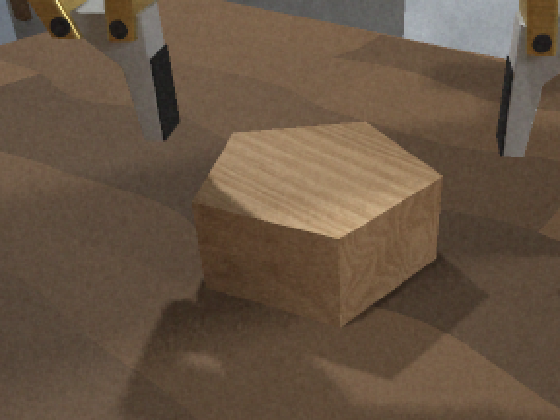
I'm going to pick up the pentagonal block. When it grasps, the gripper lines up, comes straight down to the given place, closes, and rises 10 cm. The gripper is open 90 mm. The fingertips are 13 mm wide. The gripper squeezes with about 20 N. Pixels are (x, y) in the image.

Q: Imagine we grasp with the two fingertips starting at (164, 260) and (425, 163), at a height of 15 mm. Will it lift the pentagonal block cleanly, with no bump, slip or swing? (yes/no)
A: yes
